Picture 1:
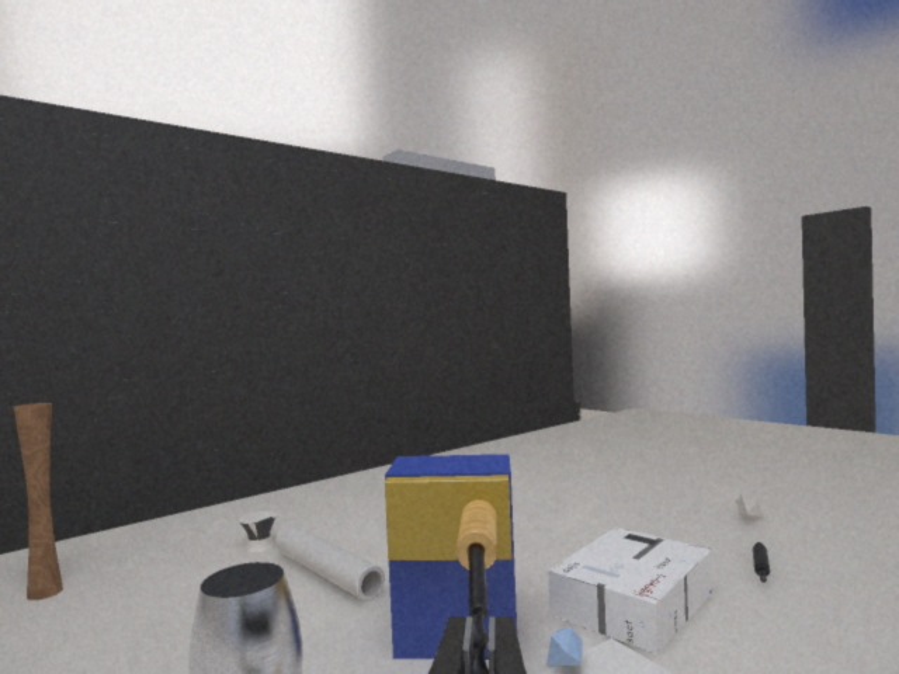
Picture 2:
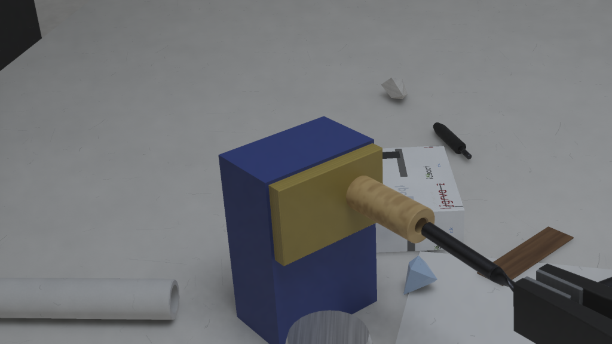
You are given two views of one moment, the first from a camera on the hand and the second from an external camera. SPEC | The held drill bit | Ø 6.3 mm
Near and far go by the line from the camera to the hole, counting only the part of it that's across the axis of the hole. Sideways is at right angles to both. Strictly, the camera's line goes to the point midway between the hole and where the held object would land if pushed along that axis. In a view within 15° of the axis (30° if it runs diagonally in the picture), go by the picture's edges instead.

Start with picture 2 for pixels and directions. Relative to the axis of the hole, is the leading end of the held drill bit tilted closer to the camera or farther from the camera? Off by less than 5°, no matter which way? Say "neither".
closer
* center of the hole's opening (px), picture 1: (476, 551)
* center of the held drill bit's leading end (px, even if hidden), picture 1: (476, 554)
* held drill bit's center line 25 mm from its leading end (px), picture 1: (477, 594)
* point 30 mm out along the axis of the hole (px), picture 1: (473, 588)
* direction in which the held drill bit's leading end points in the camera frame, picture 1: [0.02, -0.17, 0.99]
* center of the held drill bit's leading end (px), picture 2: (425, 228)
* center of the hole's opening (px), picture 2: (421, 225)
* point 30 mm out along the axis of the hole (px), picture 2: (477, 256)
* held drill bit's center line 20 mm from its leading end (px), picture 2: (463, 252)
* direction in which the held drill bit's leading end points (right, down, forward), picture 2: [-0.65, -0.44, 0.62]
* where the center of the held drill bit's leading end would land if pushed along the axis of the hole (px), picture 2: (421, 226)
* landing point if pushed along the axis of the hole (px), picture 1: (476, 551)
